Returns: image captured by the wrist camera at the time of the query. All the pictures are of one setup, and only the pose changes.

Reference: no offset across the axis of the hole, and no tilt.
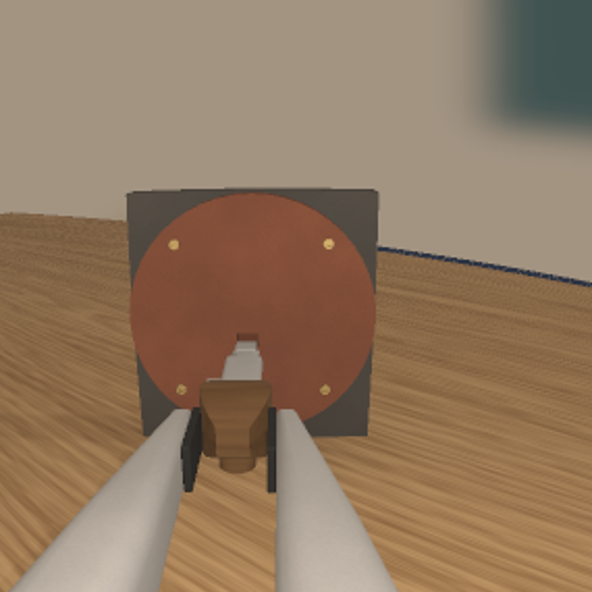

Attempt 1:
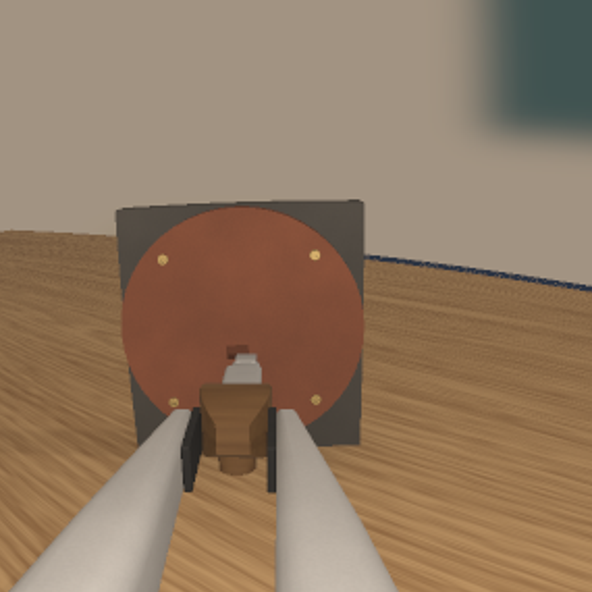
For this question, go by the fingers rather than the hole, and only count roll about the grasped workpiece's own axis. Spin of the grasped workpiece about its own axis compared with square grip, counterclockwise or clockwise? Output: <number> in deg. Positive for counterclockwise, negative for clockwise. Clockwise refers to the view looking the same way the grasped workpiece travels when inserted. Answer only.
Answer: 0

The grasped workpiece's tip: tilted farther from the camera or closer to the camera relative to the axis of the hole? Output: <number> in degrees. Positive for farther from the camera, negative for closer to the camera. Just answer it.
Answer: 3

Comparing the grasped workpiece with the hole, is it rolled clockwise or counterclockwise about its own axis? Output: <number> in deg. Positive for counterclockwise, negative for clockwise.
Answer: -1

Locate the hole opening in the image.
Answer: (238, 352)

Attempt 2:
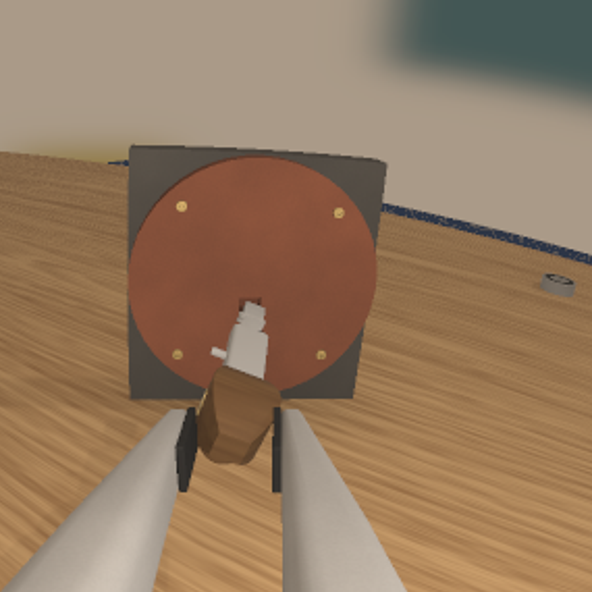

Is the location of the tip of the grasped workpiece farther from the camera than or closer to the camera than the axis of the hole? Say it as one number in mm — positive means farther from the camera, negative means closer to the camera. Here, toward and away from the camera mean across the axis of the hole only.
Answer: -2.4

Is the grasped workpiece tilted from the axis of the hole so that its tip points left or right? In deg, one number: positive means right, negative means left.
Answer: 14

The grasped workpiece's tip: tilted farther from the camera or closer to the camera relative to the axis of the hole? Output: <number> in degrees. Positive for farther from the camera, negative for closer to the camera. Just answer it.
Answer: -2

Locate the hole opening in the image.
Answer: (249, 305)

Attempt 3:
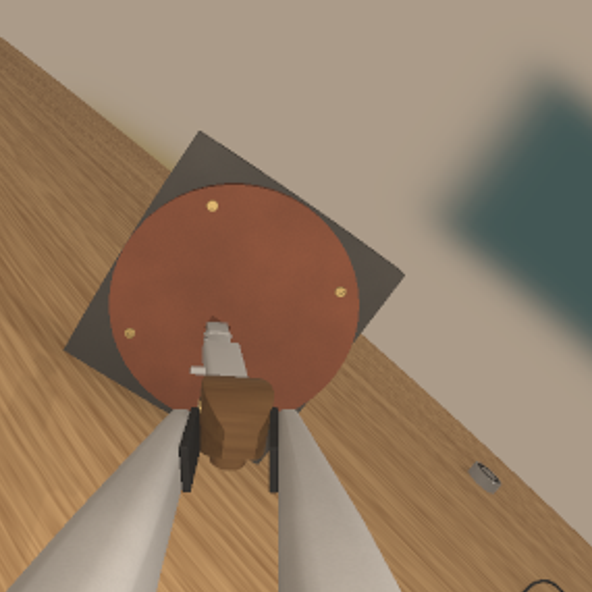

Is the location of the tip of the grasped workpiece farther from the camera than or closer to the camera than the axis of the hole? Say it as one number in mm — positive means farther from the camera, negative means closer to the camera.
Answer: -2.3

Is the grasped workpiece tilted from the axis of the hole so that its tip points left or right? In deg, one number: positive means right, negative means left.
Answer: -7

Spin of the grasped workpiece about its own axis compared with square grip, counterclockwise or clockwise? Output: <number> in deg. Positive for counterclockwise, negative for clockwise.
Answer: -9

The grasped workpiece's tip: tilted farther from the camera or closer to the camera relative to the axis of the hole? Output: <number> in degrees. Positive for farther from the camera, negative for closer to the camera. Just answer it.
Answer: -4

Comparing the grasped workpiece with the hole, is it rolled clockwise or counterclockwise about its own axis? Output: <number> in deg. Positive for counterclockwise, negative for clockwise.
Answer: 26

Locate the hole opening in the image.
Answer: (217, 327)

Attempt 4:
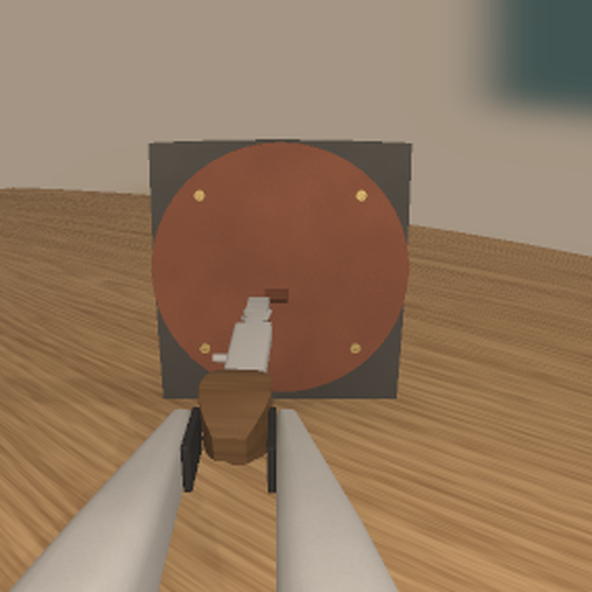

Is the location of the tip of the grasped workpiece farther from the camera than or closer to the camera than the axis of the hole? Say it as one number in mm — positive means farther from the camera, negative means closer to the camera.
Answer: 1.1

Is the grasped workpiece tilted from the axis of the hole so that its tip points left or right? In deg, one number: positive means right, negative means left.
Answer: 4

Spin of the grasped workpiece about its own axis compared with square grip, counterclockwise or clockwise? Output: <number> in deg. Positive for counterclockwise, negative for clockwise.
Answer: 1

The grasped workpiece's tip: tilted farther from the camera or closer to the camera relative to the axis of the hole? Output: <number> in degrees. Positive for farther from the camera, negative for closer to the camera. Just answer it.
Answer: -13

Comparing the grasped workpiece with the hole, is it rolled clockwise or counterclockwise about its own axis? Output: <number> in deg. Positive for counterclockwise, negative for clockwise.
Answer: 0

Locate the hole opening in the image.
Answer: (275, 295)

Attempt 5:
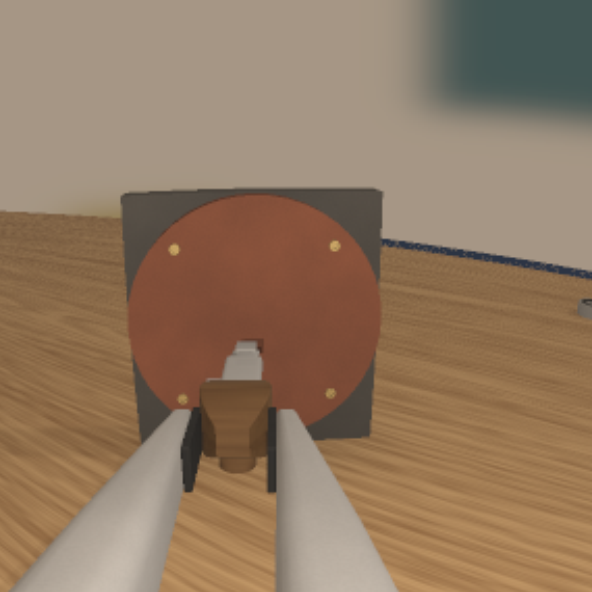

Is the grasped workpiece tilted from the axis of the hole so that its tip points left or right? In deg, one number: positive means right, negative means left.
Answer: 5

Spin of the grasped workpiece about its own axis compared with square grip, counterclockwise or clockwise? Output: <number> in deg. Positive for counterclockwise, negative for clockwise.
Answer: 0

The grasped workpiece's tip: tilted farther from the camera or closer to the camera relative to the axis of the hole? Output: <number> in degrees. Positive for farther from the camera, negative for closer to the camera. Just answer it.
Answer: 2

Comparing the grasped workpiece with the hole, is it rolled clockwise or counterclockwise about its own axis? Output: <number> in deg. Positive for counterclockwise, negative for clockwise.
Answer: 0

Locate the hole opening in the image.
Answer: (251, 346)

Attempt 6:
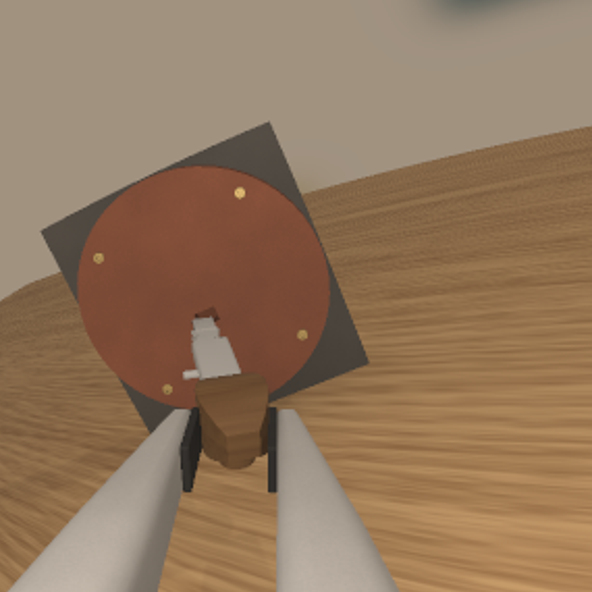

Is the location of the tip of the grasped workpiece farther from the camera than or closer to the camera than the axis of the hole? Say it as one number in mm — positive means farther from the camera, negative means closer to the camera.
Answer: 0.9

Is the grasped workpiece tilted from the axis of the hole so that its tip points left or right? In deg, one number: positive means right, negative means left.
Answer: -14

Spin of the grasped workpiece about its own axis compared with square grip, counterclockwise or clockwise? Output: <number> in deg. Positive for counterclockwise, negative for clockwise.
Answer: 2

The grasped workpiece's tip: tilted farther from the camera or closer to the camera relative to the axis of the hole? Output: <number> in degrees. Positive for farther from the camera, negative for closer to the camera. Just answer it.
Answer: -2

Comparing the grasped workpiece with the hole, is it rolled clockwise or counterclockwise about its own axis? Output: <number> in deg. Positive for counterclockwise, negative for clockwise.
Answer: -21

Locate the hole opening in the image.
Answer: (206, 317)

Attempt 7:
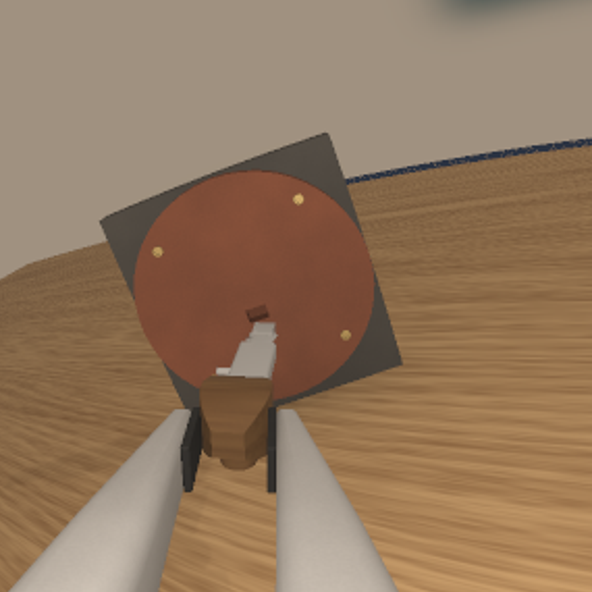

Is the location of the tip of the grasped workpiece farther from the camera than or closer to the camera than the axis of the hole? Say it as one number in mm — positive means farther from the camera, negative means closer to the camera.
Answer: -0.8

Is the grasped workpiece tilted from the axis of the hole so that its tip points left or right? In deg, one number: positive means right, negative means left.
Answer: 7

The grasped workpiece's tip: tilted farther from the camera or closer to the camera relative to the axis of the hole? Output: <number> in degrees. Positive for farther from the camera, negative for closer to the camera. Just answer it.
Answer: -3

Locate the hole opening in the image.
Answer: (257, 313)
